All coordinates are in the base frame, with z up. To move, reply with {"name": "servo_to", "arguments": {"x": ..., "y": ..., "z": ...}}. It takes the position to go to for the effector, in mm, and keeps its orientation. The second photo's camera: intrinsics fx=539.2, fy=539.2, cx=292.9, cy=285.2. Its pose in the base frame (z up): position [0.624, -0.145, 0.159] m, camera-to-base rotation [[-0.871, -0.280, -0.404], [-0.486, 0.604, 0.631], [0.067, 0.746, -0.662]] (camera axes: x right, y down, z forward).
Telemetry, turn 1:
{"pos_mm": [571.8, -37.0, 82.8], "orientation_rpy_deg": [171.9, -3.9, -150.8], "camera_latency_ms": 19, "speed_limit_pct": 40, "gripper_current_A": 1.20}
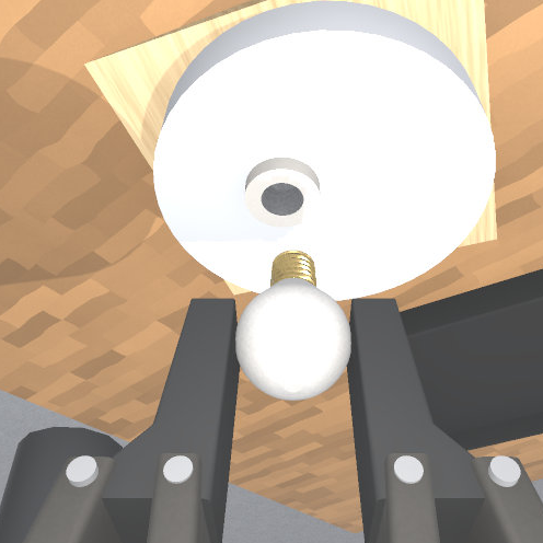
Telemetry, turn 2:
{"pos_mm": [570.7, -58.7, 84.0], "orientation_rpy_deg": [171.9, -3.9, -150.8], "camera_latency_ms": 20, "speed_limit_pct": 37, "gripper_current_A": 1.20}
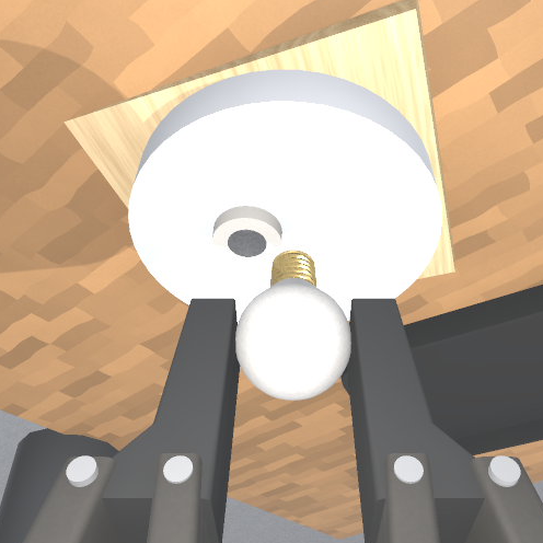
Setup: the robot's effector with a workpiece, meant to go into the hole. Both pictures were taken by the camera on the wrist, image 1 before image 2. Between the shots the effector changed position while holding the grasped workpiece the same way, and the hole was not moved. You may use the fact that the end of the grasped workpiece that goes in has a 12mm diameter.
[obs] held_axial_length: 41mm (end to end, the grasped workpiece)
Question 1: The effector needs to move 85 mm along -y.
{"name": "servo_to", "arguments": {"x": 570.7, "y": -143.7, "z": 84.0}}
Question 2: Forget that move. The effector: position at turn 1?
[571.8, -37.0, 82.8]
